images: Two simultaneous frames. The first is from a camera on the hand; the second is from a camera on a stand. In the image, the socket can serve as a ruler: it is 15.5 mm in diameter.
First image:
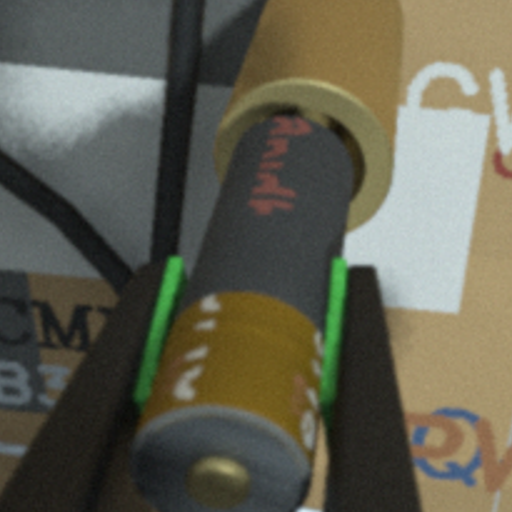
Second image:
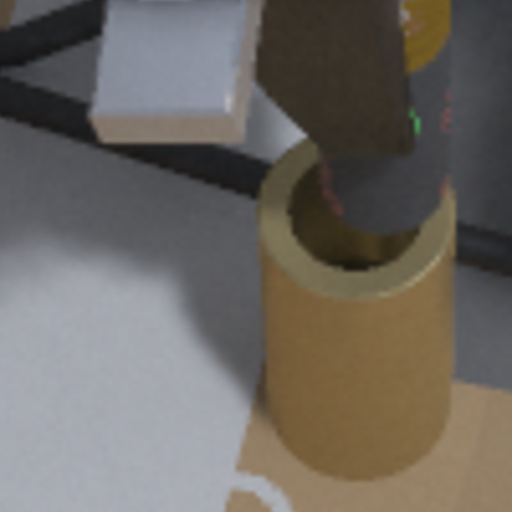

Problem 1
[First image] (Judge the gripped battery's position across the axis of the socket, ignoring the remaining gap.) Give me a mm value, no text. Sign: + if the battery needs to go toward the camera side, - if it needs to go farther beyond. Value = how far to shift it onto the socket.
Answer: -3.1
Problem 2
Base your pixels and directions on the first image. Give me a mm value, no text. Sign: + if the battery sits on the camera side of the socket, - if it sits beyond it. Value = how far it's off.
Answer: 3.1
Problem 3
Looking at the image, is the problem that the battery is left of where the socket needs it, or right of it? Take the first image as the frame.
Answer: It's left of it.
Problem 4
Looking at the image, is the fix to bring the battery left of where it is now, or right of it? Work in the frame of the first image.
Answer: The fix is to bring it right.
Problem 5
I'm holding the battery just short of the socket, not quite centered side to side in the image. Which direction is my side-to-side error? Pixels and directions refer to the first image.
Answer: Leftward.
